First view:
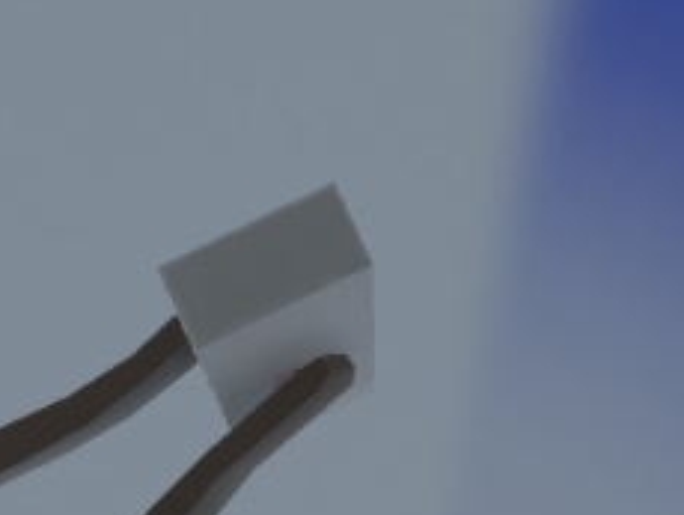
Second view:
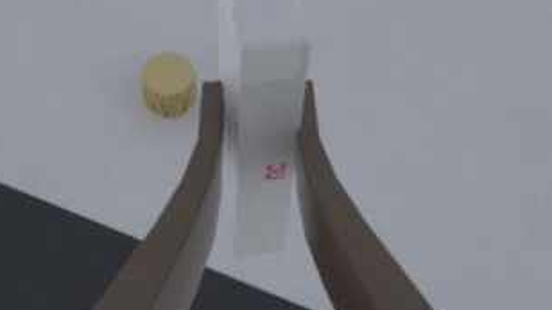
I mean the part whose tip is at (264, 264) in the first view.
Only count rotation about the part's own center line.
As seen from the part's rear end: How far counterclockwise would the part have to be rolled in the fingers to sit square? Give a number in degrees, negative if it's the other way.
-9
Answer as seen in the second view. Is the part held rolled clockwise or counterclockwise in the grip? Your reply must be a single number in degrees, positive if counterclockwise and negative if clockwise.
9
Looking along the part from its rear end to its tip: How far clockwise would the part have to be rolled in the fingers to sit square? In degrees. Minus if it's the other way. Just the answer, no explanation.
9
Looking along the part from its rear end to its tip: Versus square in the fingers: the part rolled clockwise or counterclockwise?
Counterclockwise
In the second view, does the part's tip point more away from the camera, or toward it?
Away
